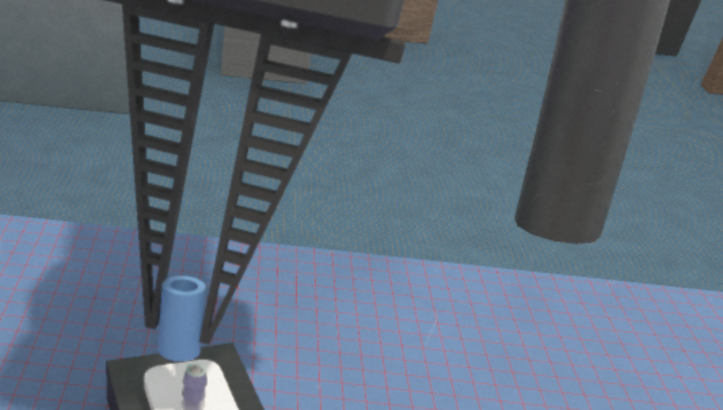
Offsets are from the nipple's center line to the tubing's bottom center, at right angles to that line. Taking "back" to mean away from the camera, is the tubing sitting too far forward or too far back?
too far back
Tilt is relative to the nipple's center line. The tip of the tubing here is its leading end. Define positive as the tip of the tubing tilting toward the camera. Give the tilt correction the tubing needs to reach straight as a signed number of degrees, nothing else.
-12
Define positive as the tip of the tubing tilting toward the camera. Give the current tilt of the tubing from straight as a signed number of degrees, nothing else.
12
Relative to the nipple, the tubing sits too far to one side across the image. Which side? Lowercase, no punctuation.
left
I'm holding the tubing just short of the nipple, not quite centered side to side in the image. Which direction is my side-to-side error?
Leftward.
